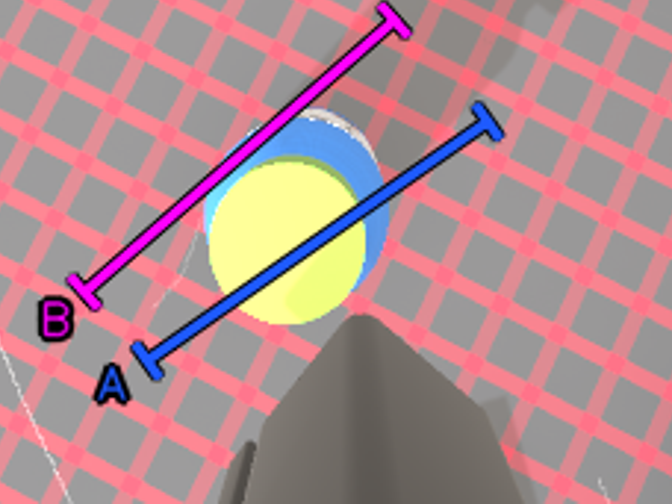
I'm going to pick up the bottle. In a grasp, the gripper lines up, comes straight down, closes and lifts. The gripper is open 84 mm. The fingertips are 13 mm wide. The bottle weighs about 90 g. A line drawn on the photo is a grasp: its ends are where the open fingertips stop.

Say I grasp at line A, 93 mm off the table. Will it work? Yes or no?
Yes
